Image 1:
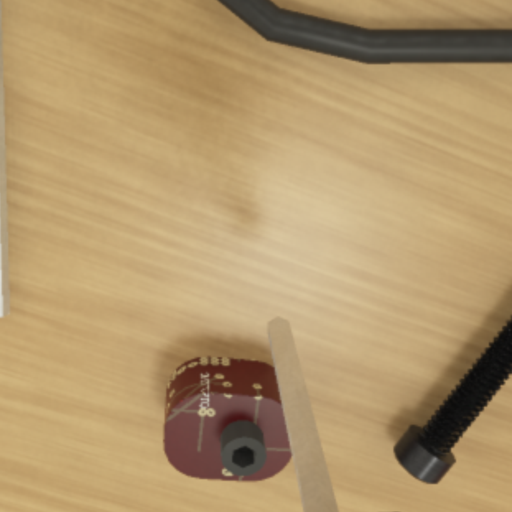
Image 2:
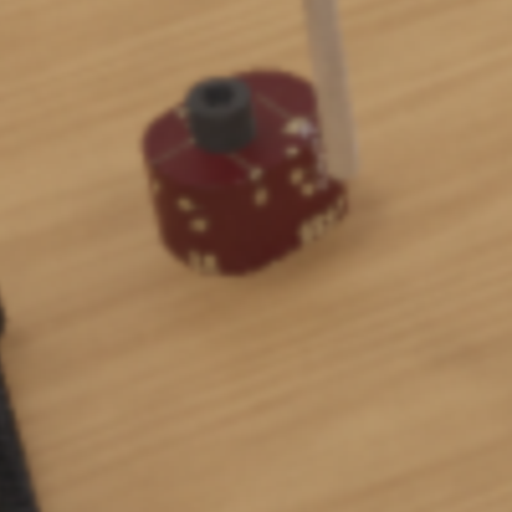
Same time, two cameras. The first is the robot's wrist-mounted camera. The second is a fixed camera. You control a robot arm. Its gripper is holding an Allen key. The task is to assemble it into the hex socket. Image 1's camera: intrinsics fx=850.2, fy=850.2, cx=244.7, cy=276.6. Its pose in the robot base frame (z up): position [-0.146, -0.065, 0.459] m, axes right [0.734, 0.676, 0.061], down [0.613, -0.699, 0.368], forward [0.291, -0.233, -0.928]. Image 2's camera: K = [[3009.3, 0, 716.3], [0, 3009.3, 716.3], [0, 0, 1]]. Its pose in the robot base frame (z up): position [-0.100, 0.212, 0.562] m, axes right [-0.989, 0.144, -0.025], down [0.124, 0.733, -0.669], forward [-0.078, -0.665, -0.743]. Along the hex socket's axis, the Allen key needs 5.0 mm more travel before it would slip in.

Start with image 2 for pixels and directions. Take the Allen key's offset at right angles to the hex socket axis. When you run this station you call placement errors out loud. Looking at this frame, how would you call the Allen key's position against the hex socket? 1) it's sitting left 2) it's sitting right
2
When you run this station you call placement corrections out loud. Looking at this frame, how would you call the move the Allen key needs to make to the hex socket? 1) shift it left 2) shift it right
1
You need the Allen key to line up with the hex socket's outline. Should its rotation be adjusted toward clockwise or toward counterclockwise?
It should be adjusted toward clockwise.
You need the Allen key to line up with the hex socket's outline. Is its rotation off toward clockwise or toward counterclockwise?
It's off toward counterclockwise.
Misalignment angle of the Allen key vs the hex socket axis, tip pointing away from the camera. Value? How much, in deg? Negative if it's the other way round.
0
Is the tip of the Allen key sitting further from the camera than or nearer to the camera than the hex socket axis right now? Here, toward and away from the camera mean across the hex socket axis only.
nearer
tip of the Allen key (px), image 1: (278, 326)
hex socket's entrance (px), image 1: (243, 456)
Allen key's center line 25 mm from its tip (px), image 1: (294, 397)
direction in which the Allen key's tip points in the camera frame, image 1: [-0.06, -0.37, 0.93]
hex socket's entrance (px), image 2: (217, 95)
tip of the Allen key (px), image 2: (344, 171)
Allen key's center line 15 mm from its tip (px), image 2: (330, 74)
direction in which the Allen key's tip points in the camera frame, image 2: [0.02, 0.67, 0.74]
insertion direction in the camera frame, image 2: [0.02, 0.67, 0.74]
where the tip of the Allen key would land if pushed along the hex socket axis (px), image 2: (349, 202)
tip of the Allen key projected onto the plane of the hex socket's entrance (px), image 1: (275, 315)
